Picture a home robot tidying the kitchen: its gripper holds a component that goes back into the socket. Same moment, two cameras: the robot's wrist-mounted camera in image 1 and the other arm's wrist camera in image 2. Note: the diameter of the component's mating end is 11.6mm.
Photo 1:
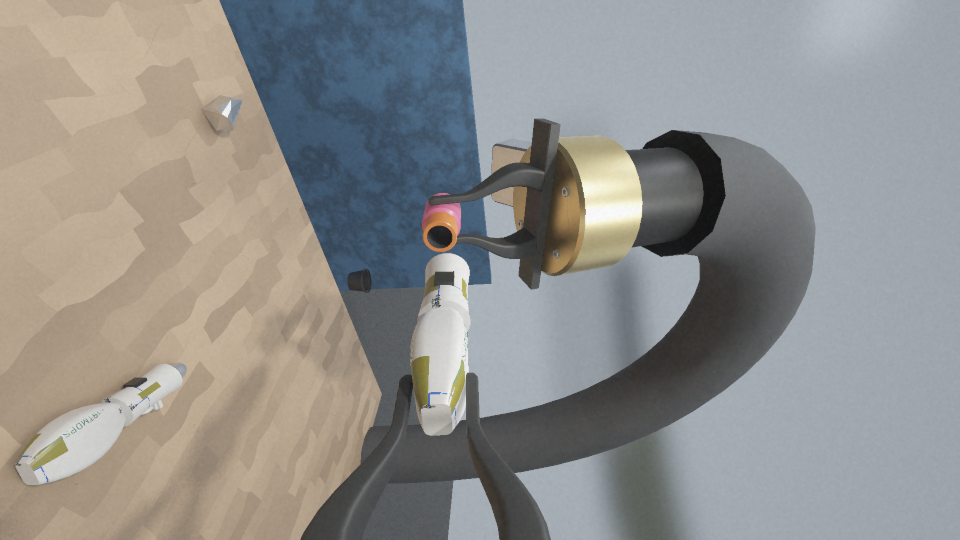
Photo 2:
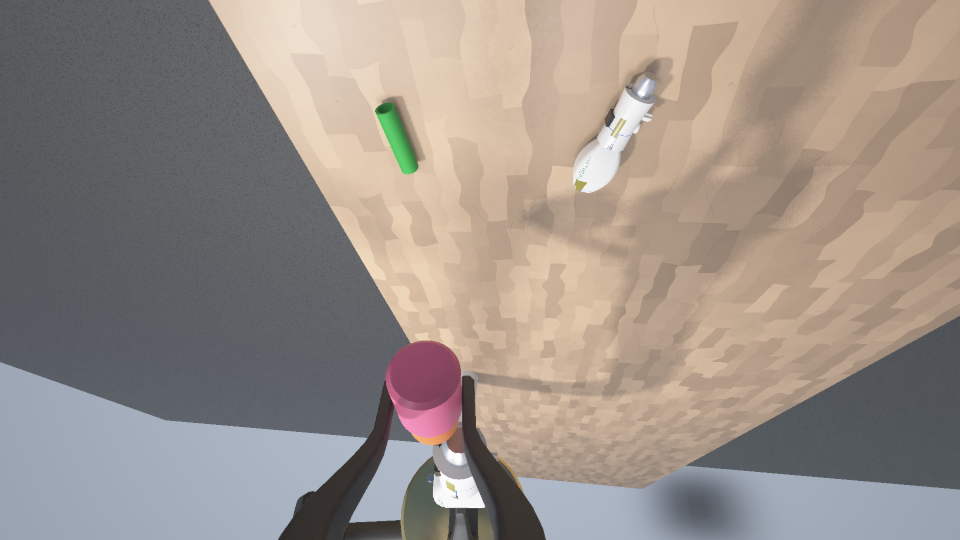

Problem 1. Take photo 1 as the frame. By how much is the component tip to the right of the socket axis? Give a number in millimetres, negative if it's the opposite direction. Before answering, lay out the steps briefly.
Tip at [448, 260], socket at [439, 237]
Gap along the axis ≈ 8.3 mm
Pushed straight in, it lands at [448, 252]
Its miss has a component of 10.5 px to the right
Scale that way ≈ 2.16 px/mm
Offset = 10.5 / 2.16 = 4.9 mm
=> 4.9

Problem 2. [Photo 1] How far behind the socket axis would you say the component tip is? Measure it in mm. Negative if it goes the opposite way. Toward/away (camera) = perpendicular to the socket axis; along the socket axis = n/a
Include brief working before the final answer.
Photo 1: tip at [448, 260], socket at [439, 237]
Photo 2: tip at [459, 440], socket at [433, 419]
Let g be the gap along the axis, d the offset away from photo 1's camera, and s the offset to the right in photo 1
s ≈ 4.9 mm
In photo 1 it looks 10.1 mm out along the axis: 0.44 g + 0.9 d - 0.03 s = 10.1
In photo 2 it looks 6.4 mm across the axis (right is positive): 0.99 d - 0.17 s = 6.4
Solving: g = 8.3 mm, d = 7.3 mm
=> 7.3

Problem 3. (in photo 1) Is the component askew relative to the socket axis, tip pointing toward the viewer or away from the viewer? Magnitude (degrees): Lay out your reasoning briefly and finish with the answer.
Tip at [448, 260]
50 mm back along its center line: [443, 332]
If it were straight, that would be at [443, 332]
The difference has a component of 0.0 px toward the viewer
At about 2.26 px/mm, that's 0.0 / 2.26 = 0.0 mm
Its rear end leans asin(0.0 / 50) = 0° that way
=> 0°
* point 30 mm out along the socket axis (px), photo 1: [435, 270]
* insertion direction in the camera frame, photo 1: [-0.03, -0.51, 0.86]
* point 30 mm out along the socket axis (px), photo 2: [440, 447]
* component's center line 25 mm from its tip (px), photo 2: [461, 460]
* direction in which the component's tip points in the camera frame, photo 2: [0.01, -0.64, -0.77]
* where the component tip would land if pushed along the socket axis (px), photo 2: [458, 432]

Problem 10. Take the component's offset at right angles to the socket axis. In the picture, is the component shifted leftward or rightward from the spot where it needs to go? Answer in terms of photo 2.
It's shifted rightward.

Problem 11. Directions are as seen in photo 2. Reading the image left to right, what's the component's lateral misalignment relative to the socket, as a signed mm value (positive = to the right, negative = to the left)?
+6.8 mm
